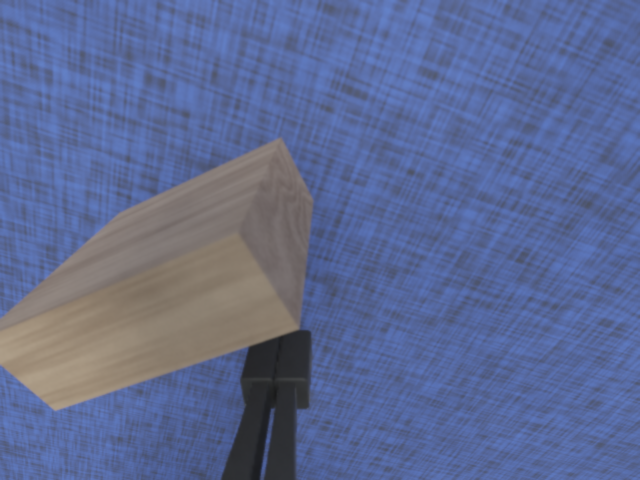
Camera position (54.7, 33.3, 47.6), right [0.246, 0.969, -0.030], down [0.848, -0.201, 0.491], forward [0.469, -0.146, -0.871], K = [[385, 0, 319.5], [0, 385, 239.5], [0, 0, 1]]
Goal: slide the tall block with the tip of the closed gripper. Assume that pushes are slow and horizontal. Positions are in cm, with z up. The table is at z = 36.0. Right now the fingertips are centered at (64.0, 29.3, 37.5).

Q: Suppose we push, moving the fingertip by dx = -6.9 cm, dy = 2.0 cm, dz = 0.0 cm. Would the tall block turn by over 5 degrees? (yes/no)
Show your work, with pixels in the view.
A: The push goes from (283, 343) to (280, 144).
In the view, it goes mostly up.
The center of mass is at (184, 254). Projected to the push's height, it's at (201, 227).
The push's line passes right of the center of mass.
Pushing up, right of the center of mass, turns it counterclockwise.
Answer: yes

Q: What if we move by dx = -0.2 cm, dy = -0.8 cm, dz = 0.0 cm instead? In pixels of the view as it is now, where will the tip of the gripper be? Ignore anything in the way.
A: (260, 344)
